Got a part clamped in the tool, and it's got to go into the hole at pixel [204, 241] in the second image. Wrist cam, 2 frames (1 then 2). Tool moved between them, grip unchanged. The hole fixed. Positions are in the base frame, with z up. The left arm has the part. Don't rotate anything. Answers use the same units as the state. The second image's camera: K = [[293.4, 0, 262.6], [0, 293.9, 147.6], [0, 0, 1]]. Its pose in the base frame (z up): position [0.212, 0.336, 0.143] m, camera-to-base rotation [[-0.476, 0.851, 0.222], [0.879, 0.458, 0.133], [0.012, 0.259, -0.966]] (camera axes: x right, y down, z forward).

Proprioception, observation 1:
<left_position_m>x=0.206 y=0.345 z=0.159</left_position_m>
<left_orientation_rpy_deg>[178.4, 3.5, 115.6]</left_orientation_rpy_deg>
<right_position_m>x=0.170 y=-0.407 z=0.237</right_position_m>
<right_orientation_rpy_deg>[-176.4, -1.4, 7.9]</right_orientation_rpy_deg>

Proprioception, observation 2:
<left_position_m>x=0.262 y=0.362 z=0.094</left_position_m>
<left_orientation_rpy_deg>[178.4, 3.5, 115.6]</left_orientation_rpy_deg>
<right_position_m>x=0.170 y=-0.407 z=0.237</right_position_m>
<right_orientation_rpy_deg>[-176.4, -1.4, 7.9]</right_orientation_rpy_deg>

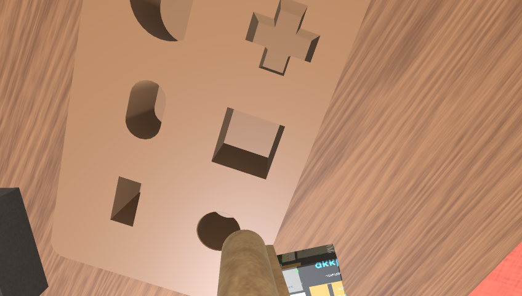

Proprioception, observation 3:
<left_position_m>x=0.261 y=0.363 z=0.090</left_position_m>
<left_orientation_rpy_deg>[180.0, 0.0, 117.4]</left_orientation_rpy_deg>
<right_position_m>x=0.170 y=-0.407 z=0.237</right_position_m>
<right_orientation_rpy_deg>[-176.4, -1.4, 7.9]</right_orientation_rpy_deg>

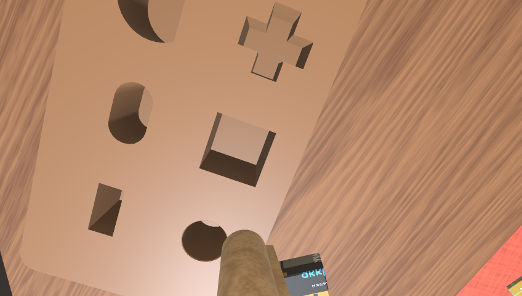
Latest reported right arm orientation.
[-176.4, -1.4, 7.9]
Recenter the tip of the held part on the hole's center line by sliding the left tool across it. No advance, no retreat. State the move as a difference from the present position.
x=0.004 y=-0.015 z=0.000
